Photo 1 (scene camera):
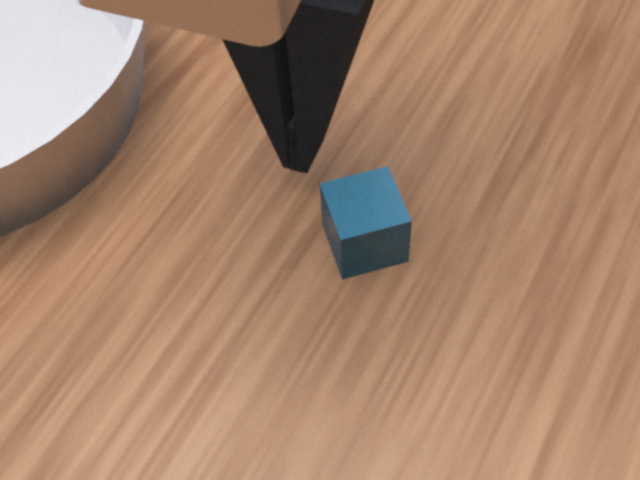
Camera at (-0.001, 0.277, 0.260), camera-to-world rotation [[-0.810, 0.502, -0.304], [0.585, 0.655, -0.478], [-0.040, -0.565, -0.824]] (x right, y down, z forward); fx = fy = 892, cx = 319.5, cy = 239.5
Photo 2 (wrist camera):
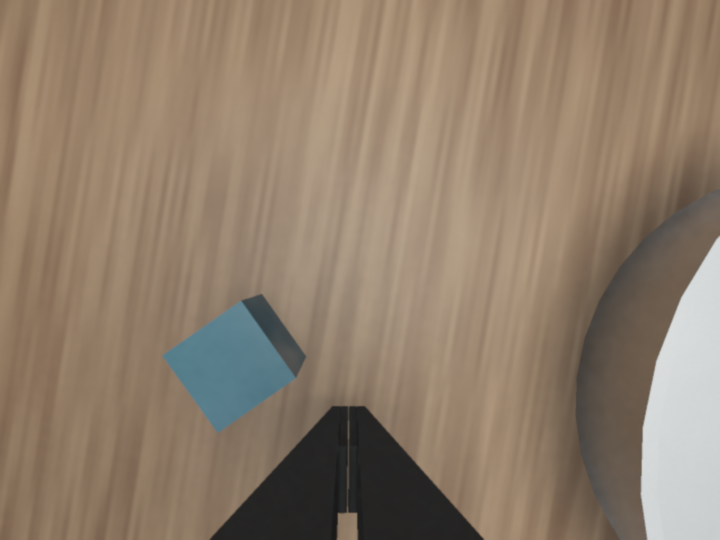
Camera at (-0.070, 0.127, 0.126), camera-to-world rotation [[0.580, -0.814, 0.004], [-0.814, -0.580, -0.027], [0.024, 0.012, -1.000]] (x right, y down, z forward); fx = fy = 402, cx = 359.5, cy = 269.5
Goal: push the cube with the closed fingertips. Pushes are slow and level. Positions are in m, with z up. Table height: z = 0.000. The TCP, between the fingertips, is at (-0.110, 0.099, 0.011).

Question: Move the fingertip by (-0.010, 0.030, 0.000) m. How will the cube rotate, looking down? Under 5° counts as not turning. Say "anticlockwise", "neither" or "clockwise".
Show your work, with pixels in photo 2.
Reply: The push goes from (348, 433) to (241, 401).
In photo 2, it goes mostly left.
The center of mass is at (242, 356).
The push's line passes below the center of mass.
Pushing left, below the center of mass, turns it clockwise.
Answer: clockwise
